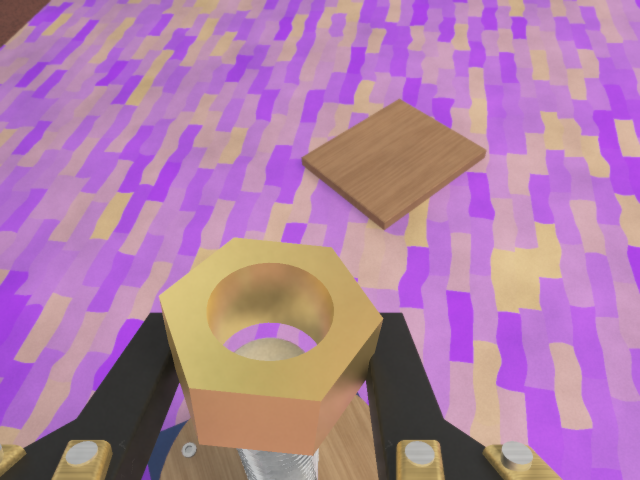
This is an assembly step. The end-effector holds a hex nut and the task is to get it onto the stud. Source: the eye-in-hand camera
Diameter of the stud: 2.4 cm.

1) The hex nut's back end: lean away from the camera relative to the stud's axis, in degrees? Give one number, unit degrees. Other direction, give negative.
6
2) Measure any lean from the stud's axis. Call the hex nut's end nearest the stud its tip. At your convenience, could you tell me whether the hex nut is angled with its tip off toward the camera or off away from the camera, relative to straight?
Toward
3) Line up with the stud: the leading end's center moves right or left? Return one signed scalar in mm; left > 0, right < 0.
1
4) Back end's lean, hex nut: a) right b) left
a
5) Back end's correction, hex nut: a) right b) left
b
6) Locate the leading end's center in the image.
[270, 366]
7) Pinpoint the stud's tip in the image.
[267, 379]
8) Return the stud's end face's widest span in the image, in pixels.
95 px
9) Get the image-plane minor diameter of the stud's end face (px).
86 px
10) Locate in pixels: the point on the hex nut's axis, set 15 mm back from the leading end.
[270, 324]
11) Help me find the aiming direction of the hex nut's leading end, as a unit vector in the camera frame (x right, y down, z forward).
[-0.08, 0.74, 0.66]
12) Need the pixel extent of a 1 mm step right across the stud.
4.3
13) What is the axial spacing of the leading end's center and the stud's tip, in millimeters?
6 mm
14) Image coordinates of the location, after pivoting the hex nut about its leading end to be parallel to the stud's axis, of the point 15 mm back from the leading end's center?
[264, 332]
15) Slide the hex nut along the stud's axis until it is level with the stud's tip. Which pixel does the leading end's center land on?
[272, 378]
